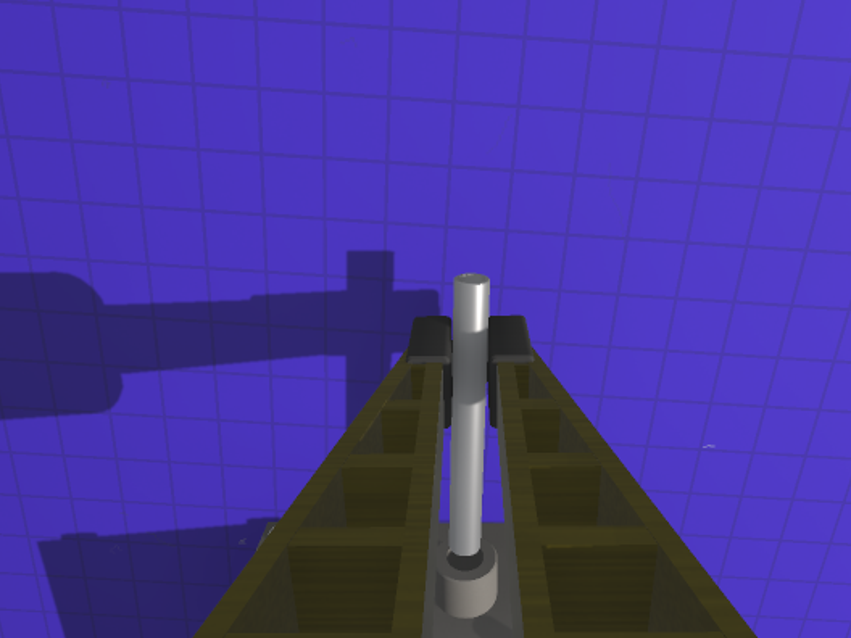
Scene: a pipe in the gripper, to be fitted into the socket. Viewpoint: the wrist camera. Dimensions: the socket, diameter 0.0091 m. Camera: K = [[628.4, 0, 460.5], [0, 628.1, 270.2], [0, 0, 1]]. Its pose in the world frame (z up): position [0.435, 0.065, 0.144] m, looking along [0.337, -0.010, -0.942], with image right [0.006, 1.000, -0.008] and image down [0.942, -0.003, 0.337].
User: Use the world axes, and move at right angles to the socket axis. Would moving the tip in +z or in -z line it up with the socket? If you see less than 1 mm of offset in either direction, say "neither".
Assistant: neither
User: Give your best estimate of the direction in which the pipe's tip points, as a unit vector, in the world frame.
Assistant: [1.00, -0.03, 0.04]
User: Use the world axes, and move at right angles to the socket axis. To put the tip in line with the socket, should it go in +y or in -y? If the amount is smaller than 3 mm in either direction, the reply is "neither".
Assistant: neither
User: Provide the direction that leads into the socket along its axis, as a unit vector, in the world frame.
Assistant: [1.00, 0.00, 0.00]
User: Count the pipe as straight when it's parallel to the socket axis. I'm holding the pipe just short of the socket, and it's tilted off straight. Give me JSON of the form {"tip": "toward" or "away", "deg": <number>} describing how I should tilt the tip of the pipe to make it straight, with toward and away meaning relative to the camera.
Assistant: {"tip": "away", "deg": 2}
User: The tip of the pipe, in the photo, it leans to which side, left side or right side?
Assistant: left
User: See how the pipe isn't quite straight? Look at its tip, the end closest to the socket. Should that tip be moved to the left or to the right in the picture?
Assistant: Right
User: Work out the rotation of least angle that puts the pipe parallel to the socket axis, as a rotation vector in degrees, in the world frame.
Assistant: [0, 2, 2]
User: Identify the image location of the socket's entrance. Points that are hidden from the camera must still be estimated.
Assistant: (465, 556)
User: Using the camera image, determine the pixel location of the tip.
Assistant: (464, 544)
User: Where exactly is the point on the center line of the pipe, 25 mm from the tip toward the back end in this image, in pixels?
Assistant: (467, 454)
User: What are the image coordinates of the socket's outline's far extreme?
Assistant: (465, 542)
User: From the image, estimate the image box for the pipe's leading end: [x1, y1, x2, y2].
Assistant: [449, 533, 480, 556]
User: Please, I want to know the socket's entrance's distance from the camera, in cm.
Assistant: 16.7 cm
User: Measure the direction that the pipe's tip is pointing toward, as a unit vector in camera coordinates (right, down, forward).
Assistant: [-0.02, 0.95, 0.30]
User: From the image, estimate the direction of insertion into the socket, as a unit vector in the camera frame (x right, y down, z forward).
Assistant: [0.01, 0.94, 0.34]
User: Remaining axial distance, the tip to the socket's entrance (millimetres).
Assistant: 4 mm
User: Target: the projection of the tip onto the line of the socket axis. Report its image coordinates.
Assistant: (465, 544)
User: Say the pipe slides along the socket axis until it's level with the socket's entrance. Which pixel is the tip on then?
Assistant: (464, 556)
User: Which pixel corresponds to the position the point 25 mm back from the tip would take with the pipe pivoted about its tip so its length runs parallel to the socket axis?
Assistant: (464, 457)
